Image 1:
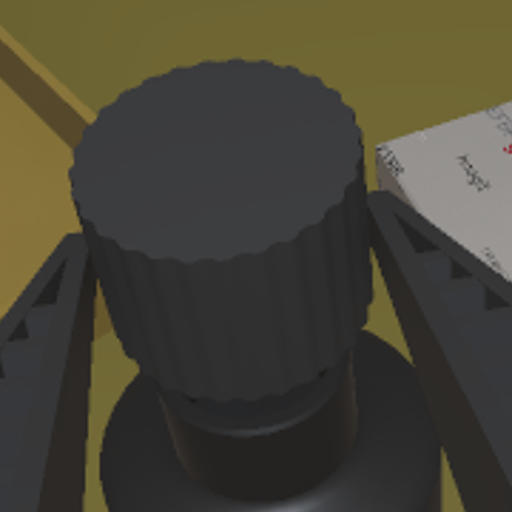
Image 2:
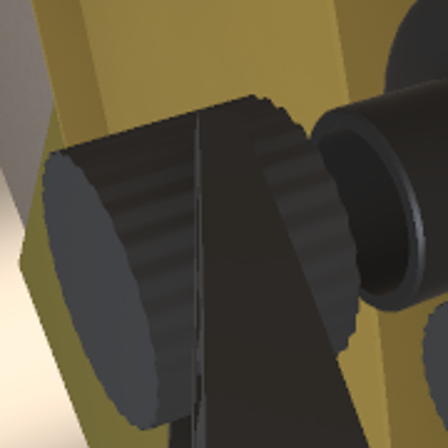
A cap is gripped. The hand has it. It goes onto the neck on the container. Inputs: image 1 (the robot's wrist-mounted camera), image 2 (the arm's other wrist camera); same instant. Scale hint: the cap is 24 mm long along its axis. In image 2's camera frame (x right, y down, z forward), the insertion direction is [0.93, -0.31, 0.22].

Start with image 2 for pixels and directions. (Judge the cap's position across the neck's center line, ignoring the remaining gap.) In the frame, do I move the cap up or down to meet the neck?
down
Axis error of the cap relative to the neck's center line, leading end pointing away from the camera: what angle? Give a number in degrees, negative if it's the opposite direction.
+0.5
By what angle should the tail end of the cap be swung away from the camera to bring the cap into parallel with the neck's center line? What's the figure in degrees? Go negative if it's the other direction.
+0.5
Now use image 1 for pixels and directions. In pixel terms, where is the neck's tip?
(249, 351)
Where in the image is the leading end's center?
(241, 294)
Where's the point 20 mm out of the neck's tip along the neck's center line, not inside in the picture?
(227, 242)
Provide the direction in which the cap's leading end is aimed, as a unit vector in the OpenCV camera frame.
[0.11, 0.70, 0.71]
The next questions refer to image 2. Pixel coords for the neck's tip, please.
(358, 212)
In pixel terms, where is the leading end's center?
(283, 229)
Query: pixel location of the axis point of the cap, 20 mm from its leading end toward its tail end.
(125, 282)
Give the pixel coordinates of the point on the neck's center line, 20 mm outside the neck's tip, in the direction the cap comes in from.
(208, 262)
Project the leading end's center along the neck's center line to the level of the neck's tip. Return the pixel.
(355, 205)
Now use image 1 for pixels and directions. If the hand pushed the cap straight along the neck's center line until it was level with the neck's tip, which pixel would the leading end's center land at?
(251, 345)
